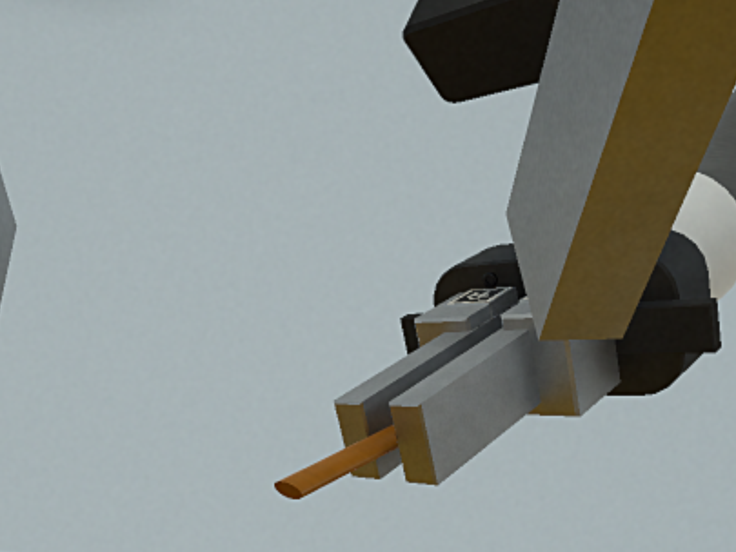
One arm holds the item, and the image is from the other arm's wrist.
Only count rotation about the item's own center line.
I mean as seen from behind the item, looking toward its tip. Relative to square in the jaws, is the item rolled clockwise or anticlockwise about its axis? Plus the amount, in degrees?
anticlockwise, 12°
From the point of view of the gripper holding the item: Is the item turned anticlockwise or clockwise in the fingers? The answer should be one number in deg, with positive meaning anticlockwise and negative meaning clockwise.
12
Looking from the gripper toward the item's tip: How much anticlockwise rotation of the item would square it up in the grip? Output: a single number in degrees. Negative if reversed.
-12
